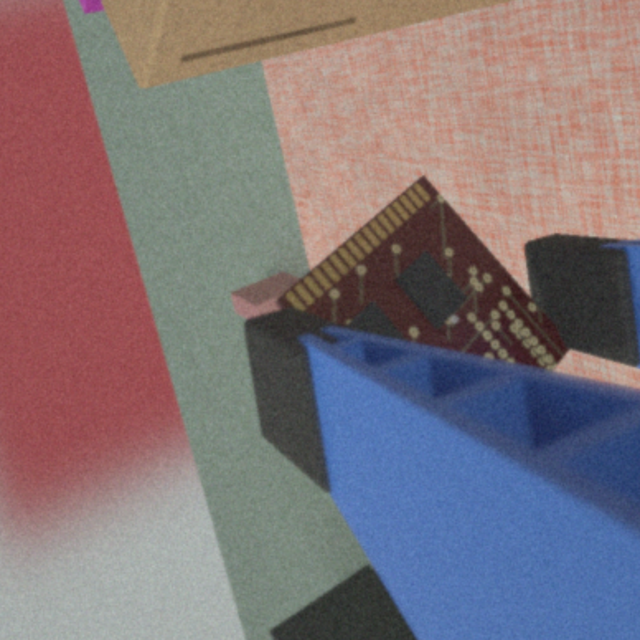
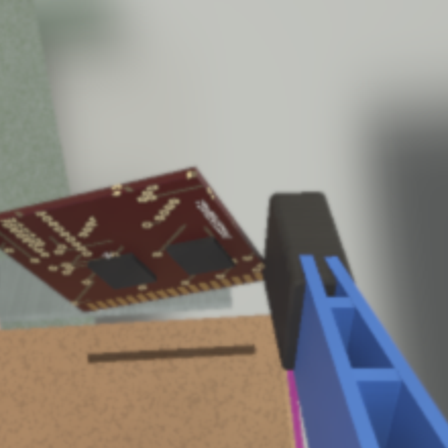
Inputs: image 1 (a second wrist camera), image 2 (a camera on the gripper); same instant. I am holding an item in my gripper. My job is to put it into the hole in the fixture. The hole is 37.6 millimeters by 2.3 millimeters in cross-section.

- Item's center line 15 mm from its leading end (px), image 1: [413, 303]
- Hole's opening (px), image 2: [170, 354]
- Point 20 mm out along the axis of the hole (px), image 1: [321, 129]
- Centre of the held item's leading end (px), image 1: [354, 233]
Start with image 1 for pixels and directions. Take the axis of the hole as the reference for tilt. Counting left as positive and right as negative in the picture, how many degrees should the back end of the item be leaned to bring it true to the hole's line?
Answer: 13.6°
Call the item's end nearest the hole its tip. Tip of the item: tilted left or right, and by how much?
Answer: Left by 13.6°
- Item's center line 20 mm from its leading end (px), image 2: [130, 249]
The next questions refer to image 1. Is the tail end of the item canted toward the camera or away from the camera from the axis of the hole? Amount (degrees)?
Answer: 8.8° away
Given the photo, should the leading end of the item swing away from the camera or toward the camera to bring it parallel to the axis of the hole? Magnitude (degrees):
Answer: 8.8° away
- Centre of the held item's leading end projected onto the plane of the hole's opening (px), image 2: [191, 361]
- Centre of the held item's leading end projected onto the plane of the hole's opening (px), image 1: [255, 37]
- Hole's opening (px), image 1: [274, 38]
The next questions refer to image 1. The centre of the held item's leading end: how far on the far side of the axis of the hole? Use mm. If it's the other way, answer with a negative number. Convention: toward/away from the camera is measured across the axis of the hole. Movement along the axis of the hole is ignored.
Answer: -4.0
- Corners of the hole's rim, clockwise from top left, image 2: [87, 353], [254, 344], [255, 354], [87, 363]
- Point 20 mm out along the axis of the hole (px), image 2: [160, 322]
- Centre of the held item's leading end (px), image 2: [175, 293]
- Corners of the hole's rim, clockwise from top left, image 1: [182, 55], [358, 16], [354, 23], [180, 62]
